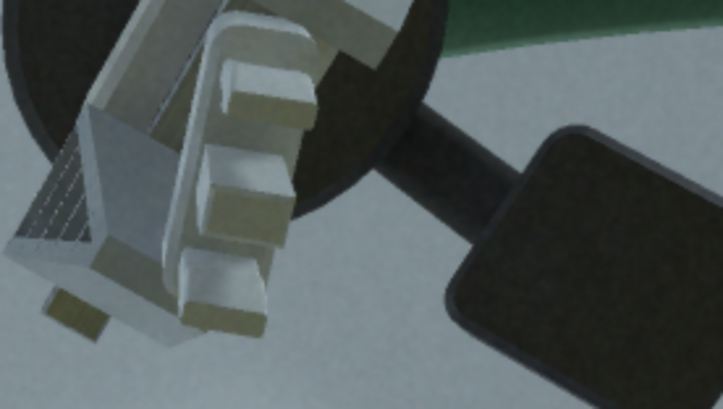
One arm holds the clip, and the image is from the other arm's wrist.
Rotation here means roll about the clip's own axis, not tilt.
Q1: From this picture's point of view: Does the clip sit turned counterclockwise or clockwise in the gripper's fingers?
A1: Counterclockwise
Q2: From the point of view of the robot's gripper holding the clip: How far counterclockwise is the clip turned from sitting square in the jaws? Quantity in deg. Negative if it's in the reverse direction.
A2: -19
